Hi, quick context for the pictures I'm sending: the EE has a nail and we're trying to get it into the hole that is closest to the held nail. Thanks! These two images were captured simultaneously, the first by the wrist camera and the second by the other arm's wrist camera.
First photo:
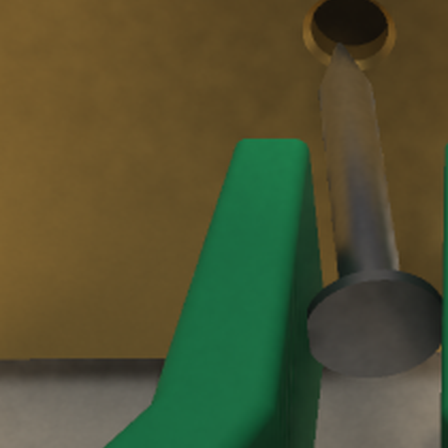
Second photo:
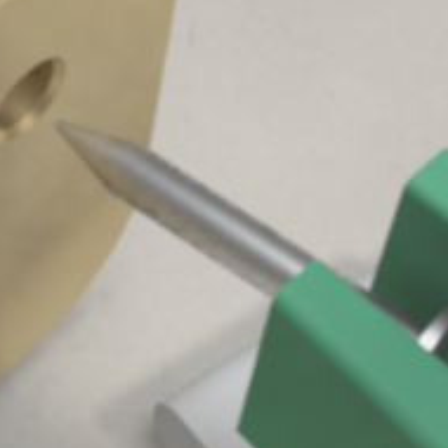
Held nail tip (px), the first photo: x=339, y=46
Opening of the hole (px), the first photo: x=349, y=33
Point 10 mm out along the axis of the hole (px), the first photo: x=341, y=100
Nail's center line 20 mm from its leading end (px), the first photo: x=359, y=195
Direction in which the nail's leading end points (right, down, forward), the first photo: [-0.10, -0.72, 0.69]
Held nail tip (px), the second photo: x=56, y=123
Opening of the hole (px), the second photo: x=28, y=100
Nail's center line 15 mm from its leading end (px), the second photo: x=214, y=225
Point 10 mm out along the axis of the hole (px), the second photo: x=119, y=177
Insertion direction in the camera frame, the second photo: [-0.70, -0.60, 0.40]
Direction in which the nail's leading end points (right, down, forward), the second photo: [-0.79, -0.52, 0.33]
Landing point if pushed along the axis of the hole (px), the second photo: x=24, y=96
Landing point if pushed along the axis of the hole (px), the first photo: x=342, y=23
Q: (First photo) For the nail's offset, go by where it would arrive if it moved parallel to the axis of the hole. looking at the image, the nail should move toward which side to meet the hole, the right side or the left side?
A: the right side
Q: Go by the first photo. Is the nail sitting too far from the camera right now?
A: No
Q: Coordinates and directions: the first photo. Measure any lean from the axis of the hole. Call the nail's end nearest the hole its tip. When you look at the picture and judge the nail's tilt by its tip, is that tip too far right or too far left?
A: The tip is too far left.
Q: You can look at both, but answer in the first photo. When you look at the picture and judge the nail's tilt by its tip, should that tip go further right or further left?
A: The tip should go further right.
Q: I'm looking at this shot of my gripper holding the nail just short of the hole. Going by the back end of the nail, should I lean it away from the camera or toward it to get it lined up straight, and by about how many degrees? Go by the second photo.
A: Toward the camera, 5°
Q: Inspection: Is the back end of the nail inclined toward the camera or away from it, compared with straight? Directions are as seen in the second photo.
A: The back end is inclined 5° away from the camera.
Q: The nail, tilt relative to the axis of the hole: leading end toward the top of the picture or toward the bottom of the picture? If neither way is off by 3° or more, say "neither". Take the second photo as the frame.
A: Down
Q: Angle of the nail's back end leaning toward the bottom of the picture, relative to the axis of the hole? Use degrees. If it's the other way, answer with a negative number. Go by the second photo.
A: -7
